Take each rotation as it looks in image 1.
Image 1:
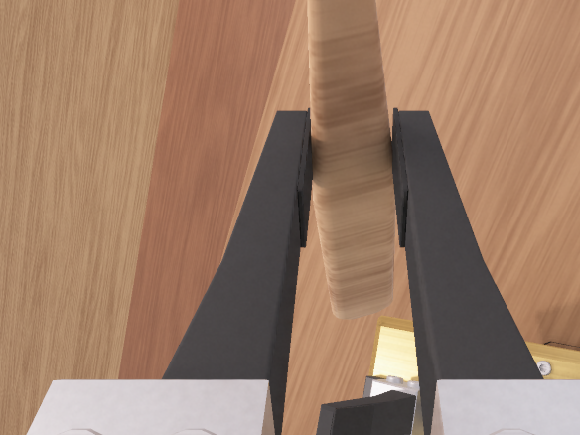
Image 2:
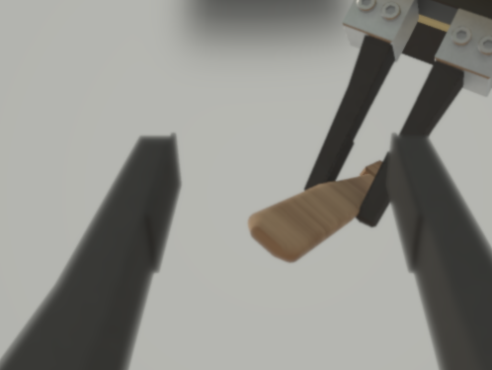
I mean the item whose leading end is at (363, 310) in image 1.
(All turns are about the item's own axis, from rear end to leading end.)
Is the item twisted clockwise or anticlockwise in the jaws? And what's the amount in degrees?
15.5° anticlockwise
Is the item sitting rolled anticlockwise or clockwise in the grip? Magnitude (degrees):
15.5° anticlockwise
